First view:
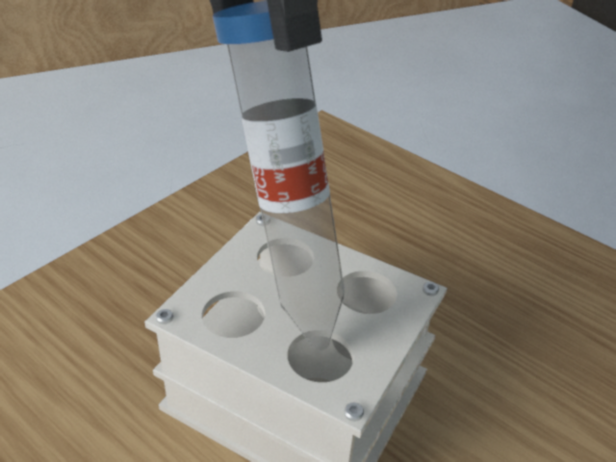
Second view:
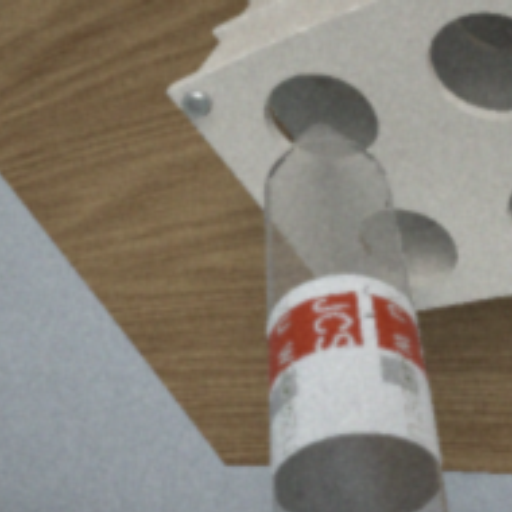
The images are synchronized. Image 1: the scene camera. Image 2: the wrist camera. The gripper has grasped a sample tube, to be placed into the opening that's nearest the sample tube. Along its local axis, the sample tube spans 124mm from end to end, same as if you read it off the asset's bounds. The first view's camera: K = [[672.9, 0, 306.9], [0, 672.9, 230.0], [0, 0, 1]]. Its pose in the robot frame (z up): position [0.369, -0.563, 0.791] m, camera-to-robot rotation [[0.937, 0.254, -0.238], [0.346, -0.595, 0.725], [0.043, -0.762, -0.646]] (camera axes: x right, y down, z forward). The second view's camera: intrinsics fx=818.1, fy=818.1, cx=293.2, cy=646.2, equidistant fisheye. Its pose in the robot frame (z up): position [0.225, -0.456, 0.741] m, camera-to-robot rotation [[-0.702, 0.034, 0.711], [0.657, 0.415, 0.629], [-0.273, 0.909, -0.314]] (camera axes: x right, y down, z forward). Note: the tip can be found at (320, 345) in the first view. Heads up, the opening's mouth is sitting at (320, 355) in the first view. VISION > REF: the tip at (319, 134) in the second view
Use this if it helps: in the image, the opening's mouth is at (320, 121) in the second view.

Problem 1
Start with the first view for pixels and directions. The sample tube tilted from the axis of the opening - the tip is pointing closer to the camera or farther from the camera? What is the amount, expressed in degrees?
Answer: Closer, 14°

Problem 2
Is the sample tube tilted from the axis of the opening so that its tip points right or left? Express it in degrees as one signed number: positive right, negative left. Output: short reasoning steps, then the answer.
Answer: Tip at (320, 345)
50 mm back along its center line: (299, 227)
If it were straight, that would be at (329, 246)
The difference has a component of 31.8 px left
At about 2.96 px/mm, that's 31.8 / 2.96 = 10.7 mm
Its tail end leans asin(10.7 / 50) = 12° that way, so its tip points right
Answer: 12
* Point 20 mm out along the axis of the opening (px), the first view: (323, 319)
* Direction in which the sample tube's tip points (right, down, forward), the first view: [0.15, 0.89, 0.43]
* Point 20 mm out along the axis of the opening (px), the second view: (295, 172)
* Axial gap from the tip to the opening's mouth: 4.5 mm
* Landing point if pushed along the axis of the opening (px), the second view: (325, 123)
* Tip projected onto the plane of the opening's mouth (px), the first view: (320, 353)

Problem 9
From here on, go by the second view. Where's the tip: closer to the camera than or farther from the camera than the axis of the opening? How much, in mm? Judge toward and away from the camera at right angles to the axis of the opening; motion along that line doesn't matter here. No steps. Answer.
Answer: Farther, 0.1 mm
